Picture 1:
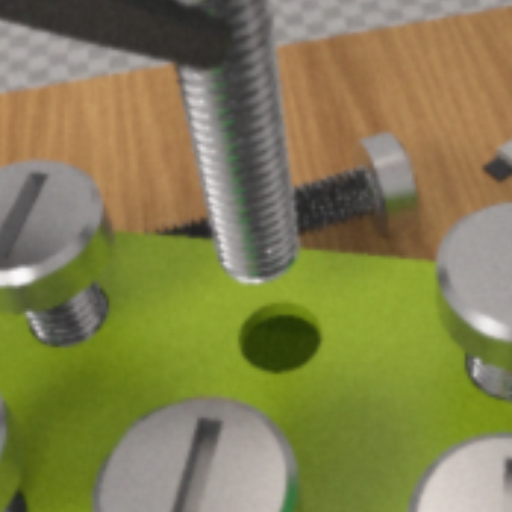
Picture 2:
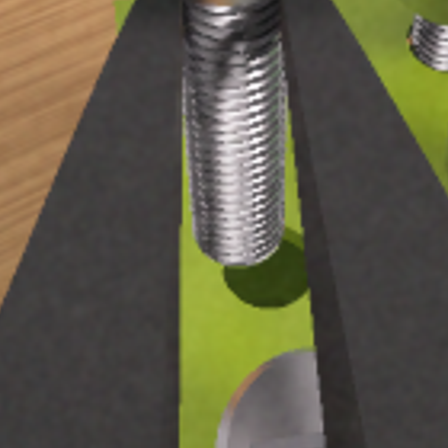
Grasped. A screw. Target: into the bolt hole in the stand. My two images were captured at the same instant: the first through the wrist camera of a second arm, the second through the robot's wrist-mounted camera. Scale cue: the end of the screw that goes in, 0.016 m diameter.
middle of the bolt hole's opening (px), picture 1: (280, 336)
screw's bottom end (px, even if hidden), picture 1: (258, 253)
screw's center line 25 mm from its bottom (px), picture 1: (243, 163)
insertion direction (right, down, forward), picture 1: [0.06, 0.64, 0.77]
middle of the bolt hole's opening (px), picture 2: (268, 264)
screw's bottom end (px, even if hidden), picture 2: (238, 227)
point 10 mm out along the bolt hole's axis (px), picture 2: (269, 236)
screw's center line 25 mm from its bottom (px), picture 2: (235, 140)
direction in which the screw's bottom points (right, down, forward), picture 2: [0.01, 0.73, 0.69]
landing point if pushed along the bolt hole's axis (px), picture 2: (239, 286)
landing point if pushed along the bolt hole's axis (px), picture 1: (270, 310)
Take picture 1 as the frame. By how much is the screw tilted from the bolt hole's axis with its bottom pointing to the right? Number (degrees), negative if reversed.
-1
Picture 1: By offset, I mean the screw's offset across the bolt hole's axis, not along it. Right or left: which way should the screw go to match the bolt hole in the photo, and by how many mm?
Right, 1.1 mm
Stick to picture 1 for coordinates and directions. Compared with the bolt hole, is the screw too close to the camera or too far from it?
Too far
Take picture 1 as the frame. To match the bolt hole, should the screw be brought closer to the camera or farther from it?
Closer
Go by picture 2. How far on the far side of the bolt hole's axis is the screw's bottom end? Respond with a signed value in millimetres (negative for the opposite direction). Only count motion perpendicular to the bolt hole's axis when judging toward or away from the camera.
-4.3
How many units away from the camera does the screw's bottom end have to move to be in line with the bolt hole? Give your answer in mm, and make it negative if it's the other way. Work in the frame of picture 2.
4.3
